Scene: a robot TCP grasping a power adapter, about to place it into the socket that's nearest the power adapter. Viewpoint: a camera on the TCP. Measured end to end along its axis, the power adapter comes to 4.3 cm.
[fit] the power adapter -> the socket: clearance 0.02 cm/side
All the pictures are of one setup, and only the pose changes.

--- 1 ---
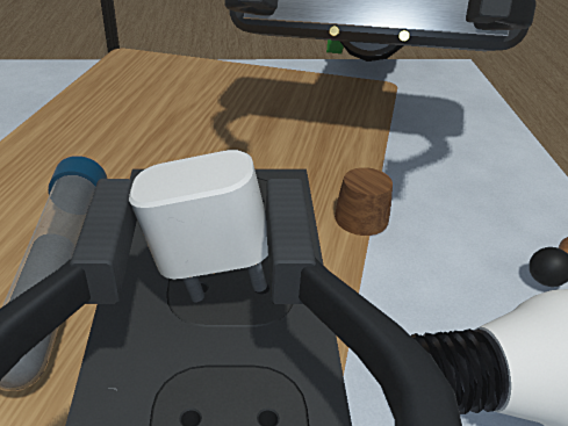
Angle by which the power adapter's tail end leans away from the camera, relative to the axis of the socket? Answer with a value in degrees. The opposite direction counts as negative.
2
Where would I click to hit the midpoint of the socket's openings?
[230, 287]
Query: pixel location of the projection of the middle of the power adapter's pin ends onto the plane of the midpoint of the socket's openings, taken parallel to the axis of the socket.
[229, 299]
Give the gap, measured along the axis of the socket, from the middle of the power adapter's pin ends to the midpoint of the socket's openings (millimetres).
3 mm

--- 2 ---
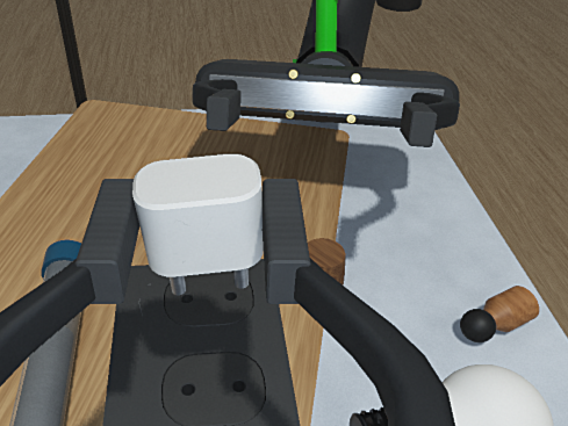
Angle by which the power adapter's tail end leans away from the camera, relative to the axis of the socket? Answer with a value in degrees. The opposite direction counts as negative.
-2
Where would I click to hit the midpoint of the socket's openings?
[213, 387]
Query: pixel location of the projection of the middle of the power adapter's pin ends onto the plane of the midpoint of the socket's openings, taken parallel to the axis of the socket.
[214, 394]
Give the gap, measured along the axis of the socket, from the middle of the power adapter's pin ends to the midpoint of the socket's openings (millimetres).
59 mm
